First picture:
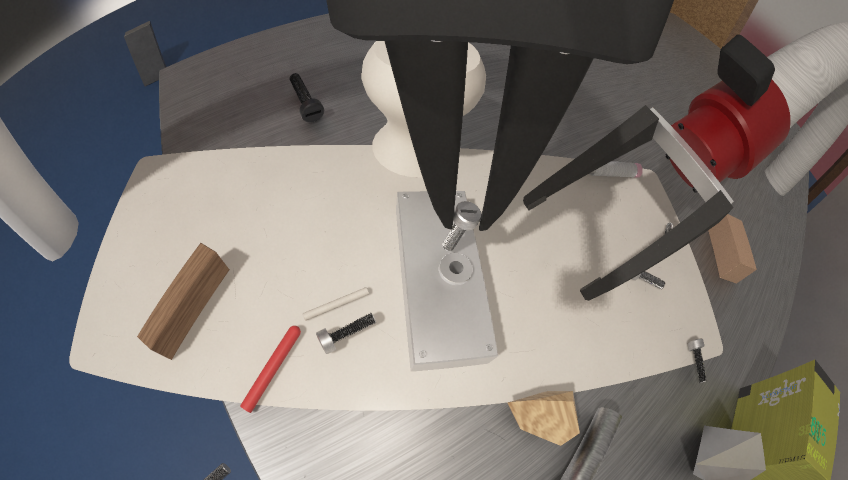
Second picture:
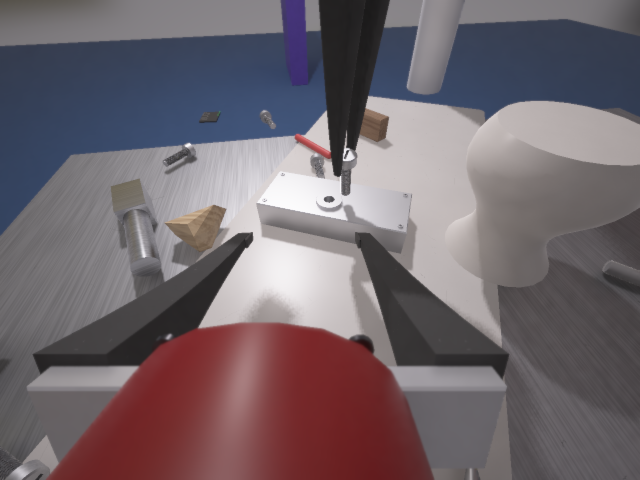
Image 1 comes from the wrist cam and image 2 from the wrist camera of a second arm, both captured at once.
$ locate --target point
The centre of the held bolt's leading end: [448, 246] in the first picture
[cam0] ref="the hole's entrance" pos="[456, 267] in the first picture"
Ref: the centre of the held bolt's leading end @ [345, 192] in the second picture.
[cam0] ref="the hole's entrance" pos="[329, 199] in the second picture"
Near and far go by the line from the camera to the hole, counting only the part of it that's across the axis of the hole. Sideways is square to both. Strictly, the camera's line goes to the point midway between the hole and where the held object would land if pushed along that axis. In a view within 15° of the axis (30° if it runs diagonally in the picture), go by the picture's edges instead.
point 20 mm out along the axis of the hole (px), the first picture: [463, 251]
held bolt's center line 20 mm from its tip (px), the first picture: [459, 228]
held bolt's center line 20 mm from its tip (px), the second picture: [345, 173]
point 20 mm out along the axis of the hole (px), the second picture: [329, 178]
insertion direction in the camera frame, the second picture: [0.01, 0.69, 0.73]
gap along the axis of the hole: 6.0 mm
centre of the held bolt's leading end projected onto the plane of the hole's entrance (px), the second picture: [345, 198]
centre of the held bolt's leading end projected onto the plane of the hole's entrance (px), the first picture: [446, 250]

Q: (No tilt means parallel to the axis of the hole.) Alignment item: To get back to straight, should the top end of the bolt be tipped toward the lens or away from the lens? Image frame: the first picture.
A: The top end should be tipped 4° toward the lens.

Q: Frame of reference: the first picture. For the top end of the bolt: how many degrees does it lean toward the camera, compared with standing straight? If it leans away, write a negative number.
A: -4°

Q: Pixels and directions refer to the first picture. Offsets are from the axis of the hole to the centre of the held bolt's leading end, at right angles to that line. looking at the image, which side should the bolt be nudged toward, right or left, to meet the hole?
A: right

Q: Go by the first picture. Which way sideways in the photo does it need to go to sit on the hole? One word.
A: right

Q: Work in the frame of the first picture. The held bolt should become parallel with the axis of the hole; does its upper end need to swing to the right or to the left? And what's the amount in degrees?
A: left, 8°

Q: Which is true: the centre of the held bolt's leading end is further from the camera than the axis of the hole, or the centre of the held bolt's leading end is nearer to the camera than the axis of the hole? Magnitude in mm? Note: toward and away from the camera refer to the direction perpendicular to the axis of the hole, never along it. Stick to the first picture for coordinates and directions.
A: further, 8.8 mm

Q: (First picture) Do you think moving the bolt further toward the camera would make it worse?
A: No

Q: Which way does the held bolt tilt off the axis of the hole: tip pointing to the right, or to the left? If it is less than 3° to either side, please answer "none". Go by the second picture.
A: none

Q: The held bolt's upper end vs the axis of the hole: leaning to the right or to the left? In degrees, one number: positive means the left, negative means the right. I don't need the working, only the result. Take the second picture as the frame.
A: 2

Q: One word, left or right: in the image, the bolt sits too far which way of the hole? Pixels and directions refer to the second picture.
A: right

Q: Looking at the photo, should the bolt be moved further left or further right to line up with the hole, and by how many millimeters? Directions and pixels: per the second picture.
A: Further left, 12.9 mm
